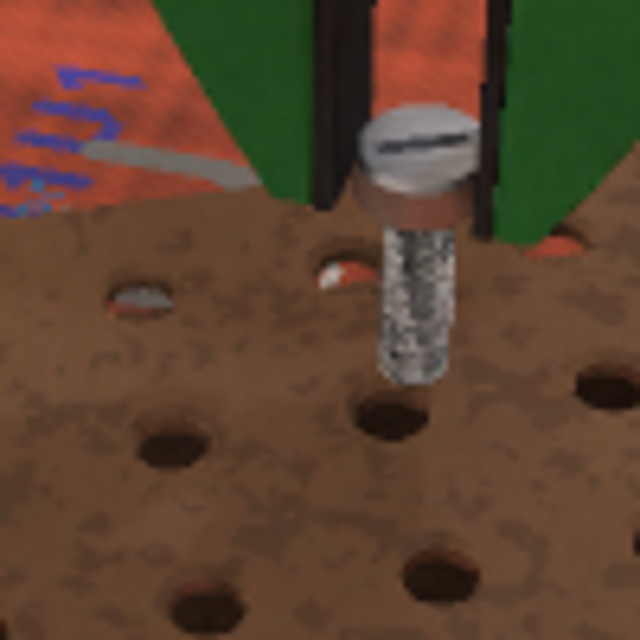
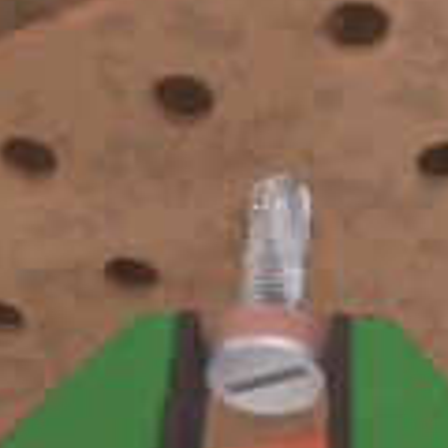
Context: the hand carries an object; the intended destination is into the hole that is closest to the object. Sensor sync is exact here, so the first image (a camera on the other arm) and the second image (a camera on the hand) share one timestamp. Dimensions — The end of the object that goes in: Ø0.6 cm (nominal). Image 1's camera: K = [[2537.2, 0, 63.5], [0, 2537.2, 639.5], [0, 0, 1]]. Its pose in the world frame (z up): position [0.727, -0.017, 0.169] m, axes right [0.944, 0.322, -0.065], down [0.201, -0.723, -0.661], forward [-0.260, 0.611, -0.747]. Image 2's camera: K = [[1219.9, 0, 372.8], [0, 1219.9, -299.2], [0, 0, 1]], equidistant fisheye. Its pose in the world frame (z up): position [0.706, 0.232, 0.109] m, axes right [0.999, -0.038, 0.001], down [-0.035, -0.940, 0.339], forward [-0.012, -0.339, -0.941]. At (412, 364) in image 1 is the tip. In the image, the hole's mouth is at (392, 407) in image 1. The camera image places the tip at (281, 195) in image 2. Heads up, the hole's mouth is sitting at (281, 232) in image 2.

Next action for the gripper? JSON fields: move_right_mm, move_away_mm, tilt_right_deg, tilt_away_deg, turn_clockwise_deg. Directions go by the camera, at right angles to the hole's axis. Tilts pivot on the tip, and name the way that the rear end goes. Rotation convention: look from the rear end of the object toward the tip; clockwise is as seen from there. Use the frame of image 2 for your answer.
{"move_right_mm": 0.4, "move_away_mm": 5.6, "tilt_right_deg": 0, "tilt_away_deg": -1, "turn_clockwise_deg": 0}
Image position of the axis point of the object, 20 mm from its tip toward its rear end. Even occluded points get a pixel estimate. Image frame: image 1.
(421, 184)
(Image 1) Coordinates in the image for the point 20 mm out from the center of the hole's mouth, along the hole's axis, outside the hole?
(400, 226)
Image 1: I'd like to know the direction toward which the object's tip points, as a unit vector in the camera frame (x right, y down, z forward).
[0.07, 0.65, 0.76]
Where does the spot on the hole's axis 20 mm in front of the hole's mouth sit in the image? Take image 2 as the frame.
(268, 379)
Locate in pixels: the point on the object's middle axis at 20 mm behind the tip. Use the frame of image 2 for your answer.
(268, 344)
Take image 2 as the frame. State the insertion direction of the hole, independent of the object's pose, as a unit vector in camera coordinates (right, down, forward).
[0.00, -0.34, 0.94]
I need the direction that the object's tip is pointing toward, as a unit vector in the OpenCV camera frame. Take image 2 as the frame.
[0.00, -0.35, 0.94]
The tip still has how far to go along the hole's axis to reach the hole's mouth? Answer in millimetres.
0.2 mm
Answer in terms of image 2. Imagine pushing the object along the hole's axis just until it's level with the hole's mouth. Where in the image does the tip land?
(281, 194)
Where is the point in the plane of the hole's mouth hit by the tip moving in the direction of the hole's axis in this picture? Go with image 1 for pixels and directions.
(412, 365)
